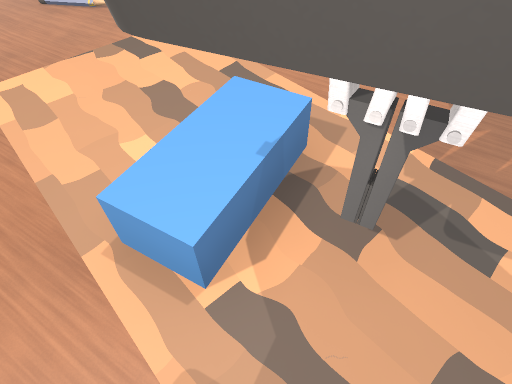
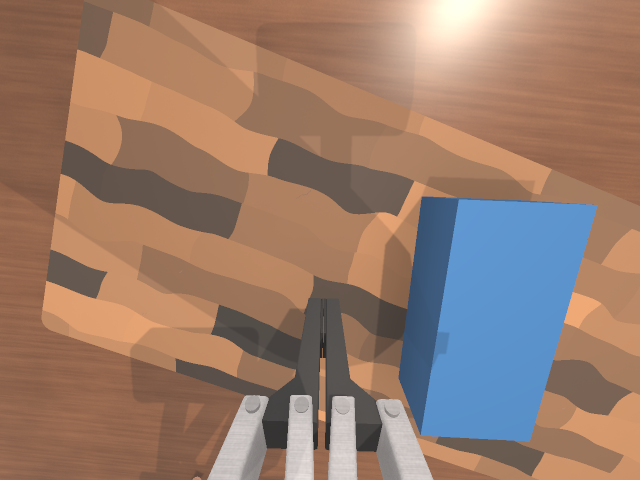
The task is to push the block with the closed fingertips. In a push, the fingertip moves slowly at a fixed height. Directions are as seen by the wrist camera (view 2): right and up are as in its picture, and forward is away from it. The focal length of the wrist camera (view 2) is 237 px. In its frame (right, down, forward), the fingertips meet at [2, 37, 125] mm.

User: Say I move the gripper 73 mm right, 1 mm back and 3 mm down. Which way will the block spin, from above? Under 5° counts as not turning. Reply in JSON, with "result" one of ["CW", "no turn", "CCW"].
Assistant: {"result": "no turn"}
